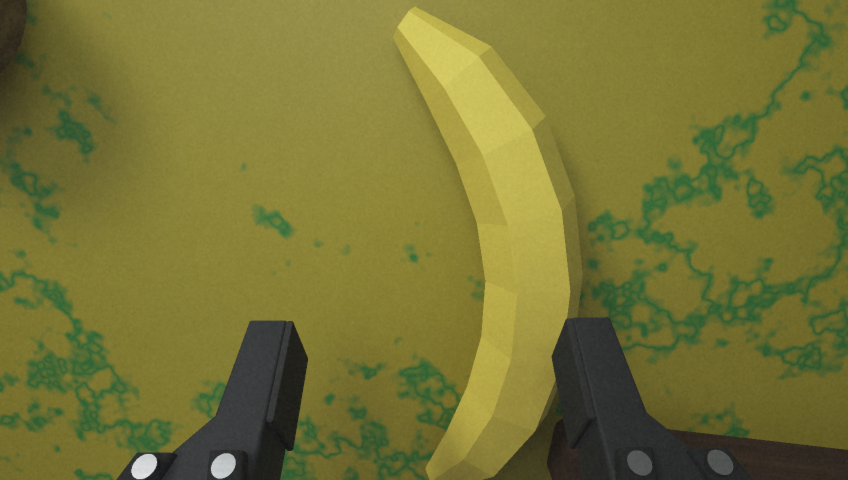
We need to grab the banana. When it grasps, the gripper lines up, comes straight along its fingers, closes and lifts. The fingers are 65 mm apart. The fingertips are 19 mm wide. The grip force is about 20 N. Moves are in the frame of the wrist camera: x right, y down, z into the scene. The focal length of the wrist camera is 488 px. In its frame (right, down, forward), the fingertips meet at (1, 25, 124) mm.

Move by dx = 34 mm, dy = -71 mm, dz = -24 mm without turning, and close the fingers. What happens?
The fingers miss it, and close on air.
